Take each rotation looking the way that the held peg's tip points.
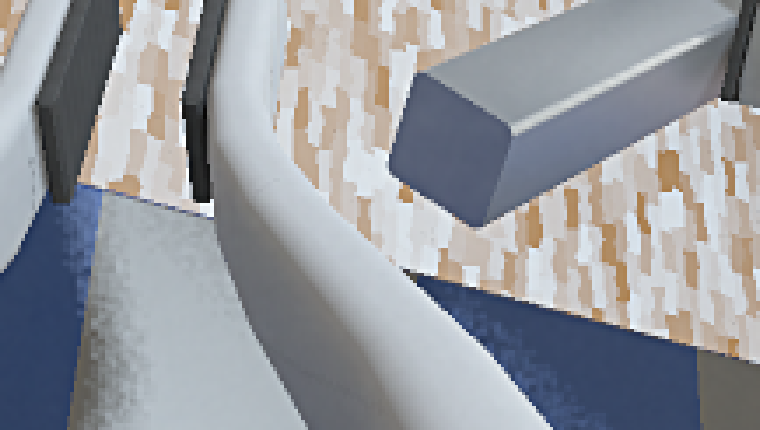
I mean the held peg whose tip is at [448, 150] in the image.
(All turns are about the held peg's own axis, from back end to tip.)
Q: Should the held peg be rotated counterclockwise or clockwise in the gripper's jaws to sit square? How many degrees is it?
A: Clockwise, 17°
